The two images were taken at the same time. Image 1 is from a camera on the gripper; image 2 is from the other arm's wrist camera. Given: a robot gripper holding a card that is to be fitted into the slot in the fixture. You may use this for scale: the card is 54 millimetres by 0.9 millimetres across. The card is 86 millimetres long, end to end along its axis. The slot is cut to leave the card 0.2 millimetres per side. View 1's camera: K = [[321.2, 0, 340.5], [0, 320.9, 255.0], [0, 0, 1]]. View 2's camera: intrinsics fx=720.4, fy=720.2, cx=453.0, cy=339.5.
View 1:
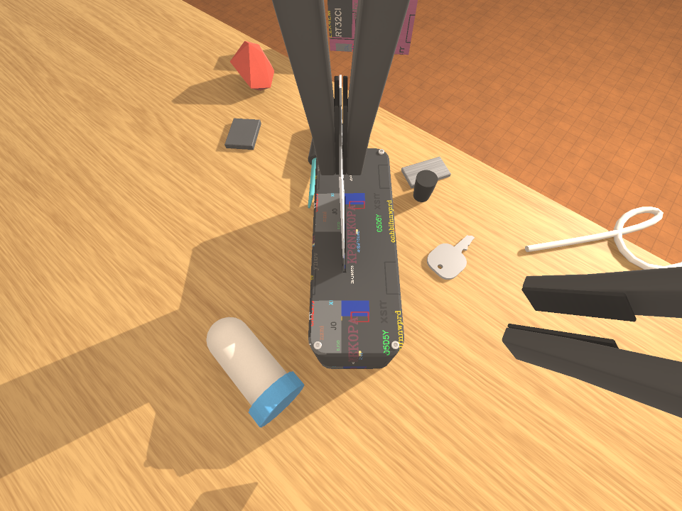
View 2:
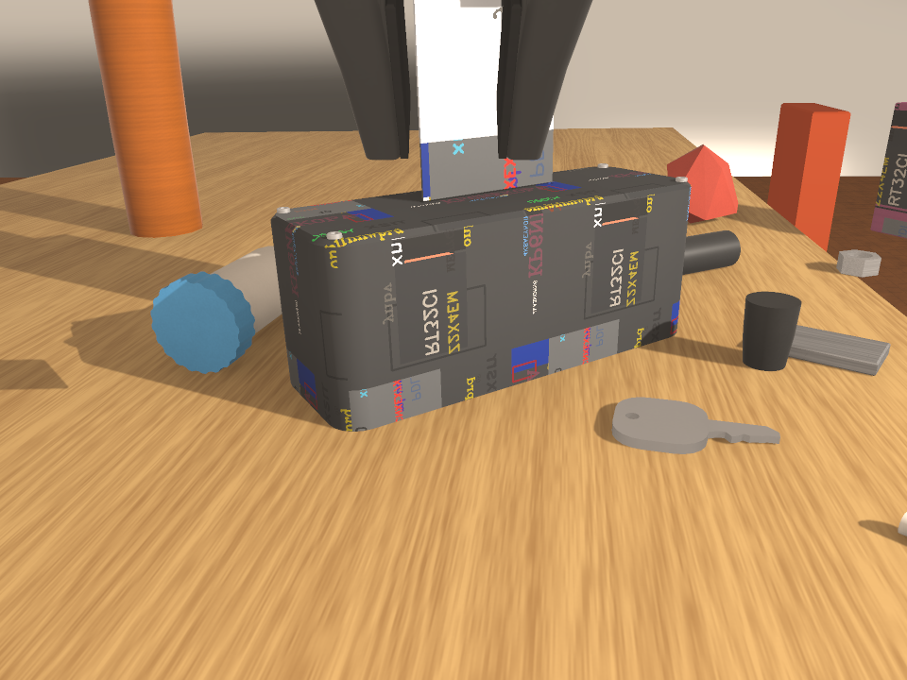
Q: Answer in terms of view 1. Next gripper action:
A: It's lined up and straight, so slide it straight in.
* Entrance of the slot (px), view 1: (343, 232)
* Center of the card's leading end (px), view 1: (343, 231)
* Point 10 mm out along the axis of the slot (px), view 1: (343, 223)
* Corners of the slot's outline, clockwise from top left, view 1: (342, 197), (344, 197), (345, 270), (342, 270)
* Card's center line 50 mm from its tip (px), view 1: (342, 180)
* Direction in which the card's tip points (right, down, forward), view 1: [0.02, 0.43, 0.90]
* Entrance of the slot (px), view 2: (490, 191)
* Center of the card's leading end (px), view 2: (490, 191)
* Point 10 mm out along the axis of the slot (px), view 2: (489, 162)
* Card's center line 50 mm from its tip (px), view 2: (488, 35)
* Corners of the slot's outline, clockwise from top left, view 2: (423, 201), (548, 182), (550, 183), (425, 201)
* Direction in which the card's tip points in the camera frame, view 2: [0.03, 0.92, 0.38]
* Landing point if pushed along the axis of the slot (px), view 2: (490, 191)
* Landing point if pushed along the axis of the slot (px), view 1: (343, 231)
